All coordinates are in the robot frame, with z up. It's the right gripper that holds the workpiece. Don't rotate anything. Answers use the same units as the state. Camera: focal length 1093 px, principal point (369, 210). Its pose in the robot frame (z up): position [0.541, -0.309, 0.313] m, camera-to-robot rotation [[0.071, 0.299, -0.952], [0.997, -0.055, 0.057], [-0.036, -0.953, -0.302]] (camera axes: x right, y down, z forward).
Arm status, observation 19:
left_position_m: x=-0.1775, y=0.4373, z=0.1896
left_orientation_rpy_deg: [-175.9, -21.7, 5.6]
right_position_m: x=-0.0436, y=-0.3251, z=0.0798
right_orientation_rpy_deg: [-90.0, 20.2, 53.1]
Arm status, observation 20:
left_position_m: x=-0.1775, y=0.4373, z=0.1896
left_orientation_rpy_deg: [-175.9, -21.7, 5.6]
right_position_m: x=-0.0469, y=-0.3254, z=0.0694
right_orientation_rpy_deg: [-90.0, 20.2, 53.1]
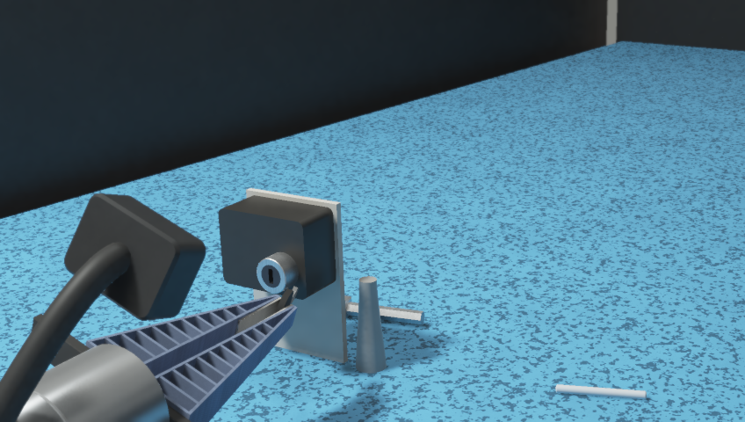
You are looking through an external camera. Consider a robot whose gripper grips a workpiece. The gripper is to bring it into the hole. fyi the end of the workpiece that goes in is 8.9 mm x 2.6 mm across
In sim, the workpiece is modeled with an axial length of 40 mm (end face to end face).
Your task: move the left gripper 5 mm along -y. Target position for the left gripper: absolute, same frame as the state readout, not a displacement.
x=-0.1775, y=0.4323, z=0.1896

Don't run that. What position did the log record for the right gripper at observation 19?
x=-0.0436, y=-0.3251, z=0.0798

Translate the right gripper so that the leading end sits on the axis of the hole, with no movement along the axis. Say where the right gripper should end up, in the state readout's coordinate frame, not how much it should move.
x=-0.0593, y=-0.3420, z=0.0739
